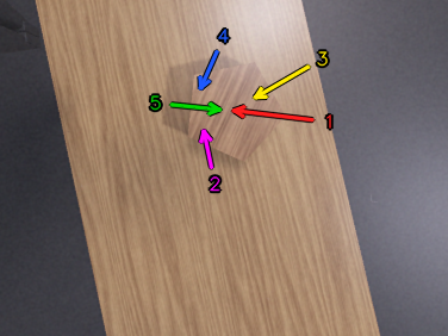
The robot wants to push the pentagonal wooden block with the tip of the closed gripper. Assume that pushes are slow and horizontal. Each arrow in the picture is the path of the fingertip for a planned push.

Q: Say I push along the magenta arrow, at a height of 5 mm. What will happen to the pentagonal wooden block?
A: It slides, and turns clockwise by about 25° (seen from above).

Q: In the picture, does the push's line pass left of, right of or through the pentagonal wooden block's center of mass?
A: Left of it

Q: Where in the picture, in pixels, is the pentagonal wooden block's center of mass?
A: (233, 110)

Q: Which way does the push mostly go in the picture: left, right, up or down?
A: up

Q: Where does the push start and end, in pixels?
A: From (211, 167) to (203, 131)
